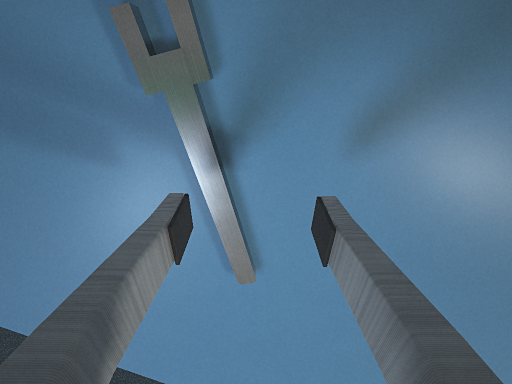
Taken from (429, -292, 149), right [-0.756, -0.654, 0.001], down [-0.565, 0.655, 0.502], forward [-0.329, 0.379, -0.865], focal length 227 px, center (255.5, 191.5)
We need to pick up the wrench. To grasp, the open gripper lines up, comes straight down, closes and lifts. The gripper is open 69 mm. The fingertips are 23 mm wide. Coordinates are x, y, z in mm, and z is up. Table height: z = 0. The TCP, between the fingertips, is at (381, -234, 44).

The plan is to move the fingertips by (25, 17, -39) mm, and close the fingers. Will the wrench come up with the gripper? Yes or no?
Yes

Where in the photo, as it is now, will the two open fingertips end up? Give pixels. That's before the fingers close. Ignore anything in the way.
(161, 175) and (259, 177)

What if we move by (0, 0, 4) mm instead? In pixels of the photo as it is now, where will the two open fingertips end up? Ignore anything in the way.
(189, 214) and (315, 217)

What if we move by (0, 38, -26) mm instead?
(171, 222) and (266, 224)

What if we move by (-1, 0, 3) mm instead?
(191, 214) and (315, 217)

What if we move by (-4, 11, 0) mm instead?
(186, 226) and (303, 228)

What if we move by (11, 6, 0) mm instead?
(168, 206) and (292, 208)

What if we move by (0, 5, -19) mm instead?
(194, 198) and (301, 200)

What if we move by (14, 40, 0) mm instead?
(135, 239) and (248, 241)
